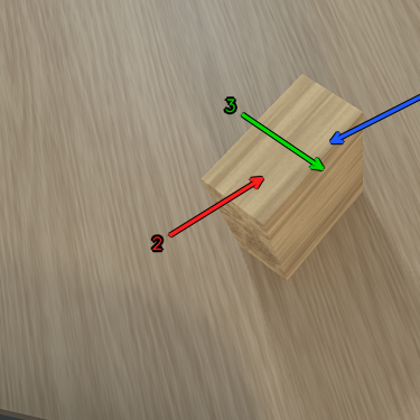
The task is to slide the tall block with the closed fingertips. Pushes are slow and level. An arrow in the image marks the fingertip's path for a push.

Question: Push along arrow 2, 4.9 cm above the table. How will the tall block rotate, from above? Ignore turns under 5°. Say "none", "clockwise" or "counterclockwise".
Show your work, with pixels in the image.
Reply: The push goes from (170, 235) to (261, 178).
In the image, it goes mostly right.
The center of mass is at (294, 185). Projected to the push's height, it's at (288, 162).
The push's line passes through the center of mass.
Pushing right, through the center of mass, slides it with almost no turn.
Answer: none
